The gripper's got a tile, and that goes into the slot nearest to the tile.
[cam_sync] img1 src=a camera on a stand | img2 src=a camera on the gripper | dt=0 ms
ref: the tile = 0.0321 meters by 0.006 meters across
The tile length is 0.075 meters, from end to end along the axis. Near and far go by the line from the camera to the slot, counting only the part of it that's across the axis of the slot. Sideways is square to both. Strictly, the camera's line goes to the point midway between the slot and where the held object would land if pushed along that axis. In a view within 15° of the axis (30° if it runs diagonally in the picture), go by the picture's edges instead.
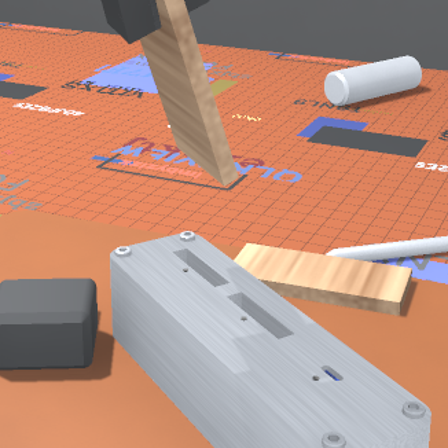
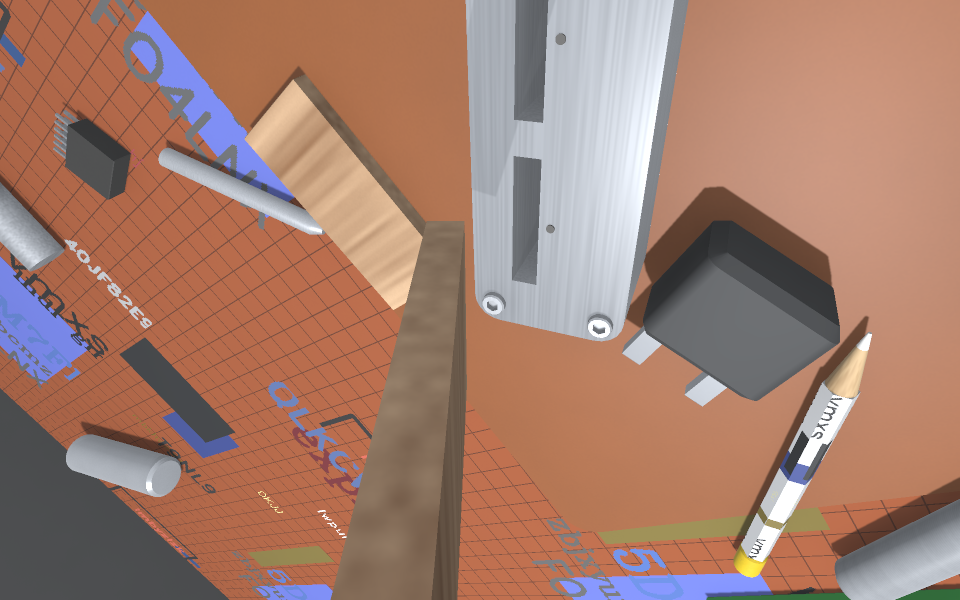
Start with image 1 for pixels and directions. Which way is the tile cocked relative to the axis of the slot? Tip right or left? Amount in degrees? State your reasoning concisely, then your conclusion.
Tip at (207, 162)
50 mm back along its center line: (167, 43)
If it were straight, that would be at (207, 22)
The difference has a component of 38.5 px left
At about 3.05 px/mm, that's 38.5 / 3.05 = 12.6 mm
Its back end leans asin(12.6 / 50) = 15° that way, so its tip points right
Answer: right, 15°
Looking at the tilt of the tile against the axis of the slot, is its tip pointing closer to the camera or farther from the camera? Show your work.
If it were straight, the tile would be seen about 70° from end-on
It's seen about 53° from end-on
Its back end leans 70 - 53 = 17° closer to the camera, so its tip points farther from the camera
Answer: farther
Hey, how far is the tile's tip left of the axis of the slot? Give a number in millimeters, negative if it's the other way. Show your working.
Tip at (207, 162), slot at (200, 266)
Gap along the axis ≈ 42.7 mm
Pushed straight in, it lands at (207, 272)
Its miss has a component of 7.2 px right
Scale that way ≈ 2.73 px/mm
Offset = 7.2 / 2.73 = 2.6 mm
Answer: -2.6
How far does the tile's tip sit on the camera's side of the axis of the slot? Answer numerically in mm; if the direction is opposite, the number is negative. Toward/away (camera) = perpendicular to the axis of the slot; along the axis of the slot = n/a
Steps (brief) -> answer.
Image 1: tip at (207, 162), slot at (200, 266)
Image 2: tip at (448, 309), slot at (525, 224)
Let g be the gap along the axis, d the offset away from image 1's camera, and s the offset to the right in image 1
s ≈ 2.6 mm
In image 1 it looks 36.2 mm out along the axis: 0.89 g + 0.45 d = 36.2
In image 2 it looks 19.3 mm out along the axis: 0.54 g + 0.84 d = 19.3
Solving: g = 43.0 mm, d = -4.7 mm
Answer: 4.7
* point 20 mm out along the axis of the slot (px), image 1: (199, 216)
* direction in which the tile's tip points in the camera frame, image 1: [0.24, 0.79, 0.57]
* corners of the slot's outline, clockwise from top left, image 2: (513, 155), (541, 159), (536, 285), (512, 280)
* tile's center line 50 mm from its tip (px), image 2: (419, 561)
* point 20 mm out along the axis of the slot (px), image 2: (495, 267)
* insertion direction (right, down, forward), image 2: [0.37, -0.55, 0.75]
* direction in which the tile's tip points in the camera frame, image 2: [0.01, -0.47, 0.88]
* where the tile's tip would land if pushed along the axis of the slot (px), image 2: (525, 204)
